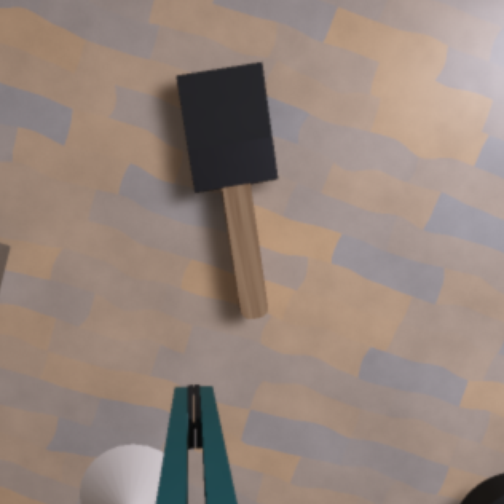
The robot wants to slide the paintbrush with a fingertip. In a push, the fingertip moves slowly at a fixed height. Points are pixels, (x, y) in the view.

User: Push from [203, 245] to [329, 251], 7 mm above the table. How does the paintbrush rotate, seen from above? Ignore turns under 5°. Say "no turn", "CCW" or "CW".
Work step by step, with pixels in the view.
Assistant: In the view, it goes mostly right.
The center of mass is at [233, 173].
The push's line passes below the center of mass.
Pushing right, below the center of mass, turns it counterclockwise.
Answer: CCW
